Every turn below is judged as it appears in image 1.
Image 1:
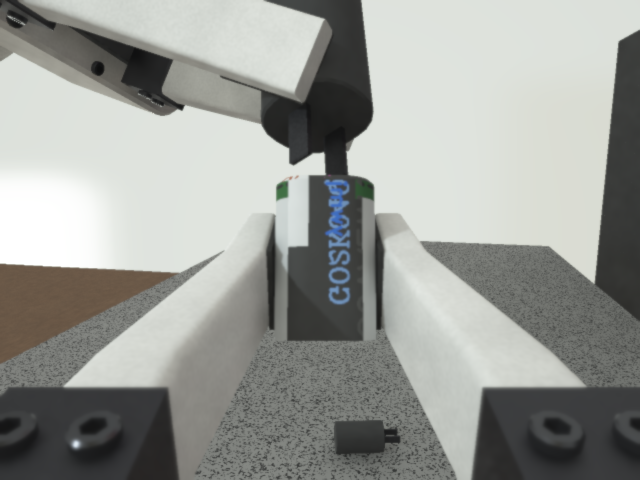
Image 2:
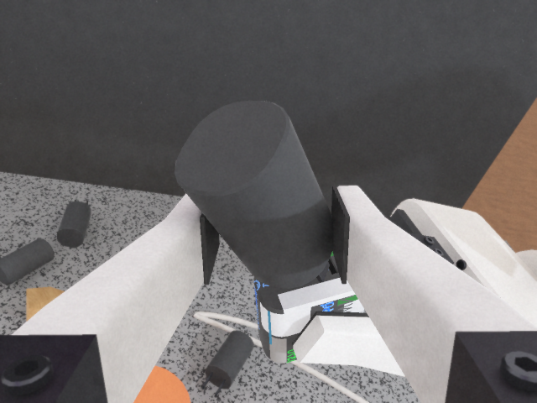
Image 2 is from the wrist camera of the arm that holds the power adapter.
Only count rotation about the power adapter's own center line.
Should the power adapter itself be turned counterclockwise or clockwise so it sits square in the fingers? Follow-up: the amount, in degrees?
24° clockwise
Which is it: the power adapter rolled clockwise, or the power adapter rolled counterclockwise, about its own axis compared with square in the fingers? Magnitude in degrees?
24° counterclockwise
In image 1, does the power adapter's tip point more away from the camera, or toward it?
Toward
